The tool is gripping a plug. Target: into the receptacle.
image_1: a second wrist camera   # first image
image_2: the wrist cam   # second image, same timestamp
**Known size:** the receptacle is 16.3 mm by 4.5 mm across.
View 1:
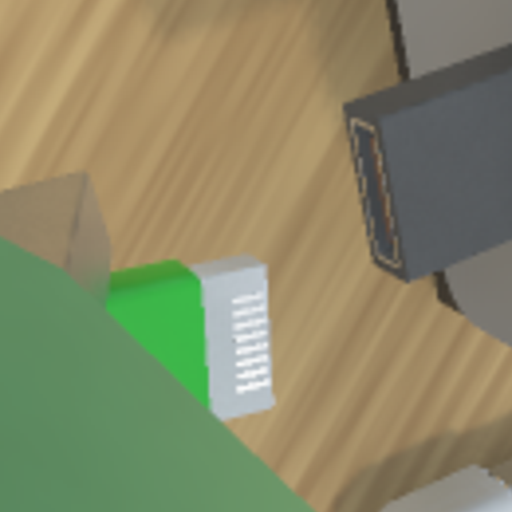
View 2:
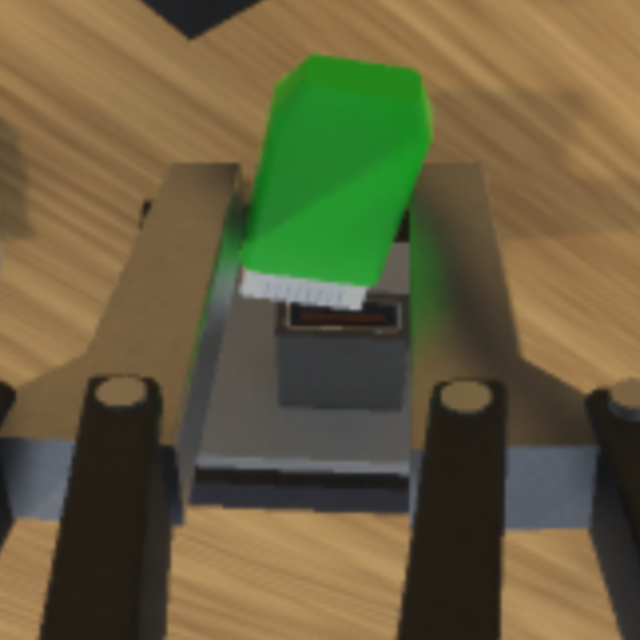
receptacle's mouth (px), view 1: (375, 193)
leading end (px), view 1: (261, 331)
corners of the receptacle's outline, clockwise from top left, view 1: (353, 121), (373, 130), (398, 265), (378, 254)
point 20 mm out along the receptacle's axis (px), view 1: (216, 255)
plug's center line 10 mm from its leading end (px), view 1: (173, 351)
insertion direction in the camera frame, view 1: [0.89, -0.33, 0.32]
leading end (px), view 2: (301, 290)
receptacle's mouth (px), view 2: (343, 314)
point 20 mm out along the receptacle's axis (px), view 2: (345, 238)
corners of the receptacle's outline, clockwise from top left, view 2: (289, 299), (397, 303), (397, 328), (288, 325)
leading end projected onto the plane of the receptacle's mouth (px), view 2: (302, 365)
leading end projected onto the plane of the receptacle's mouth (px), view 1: (427, 263)

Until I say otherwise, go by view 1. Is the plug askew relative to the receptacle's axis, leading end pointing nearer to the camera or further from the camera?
further

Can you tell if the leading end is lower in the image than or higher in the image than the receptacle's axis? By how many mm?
lower, 9 mm

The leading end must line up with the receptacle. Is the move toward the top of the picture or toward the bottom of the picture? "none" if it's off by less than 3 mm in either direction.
up

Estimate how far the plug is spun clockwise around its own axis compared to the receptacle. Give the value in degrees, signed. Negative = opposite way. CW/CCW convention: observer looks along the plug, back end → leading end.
0

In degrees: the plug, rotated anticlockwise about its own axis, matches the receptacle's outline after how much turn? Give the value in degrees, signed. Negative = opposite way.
0

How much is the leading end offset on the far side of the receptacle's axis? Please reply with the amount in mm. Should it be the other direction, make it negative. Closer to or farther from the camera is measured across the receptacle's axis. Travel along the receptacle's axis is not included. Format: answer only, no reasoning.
-6

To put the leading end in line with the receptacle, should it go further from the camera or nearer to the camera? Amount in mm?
further, 6 mm
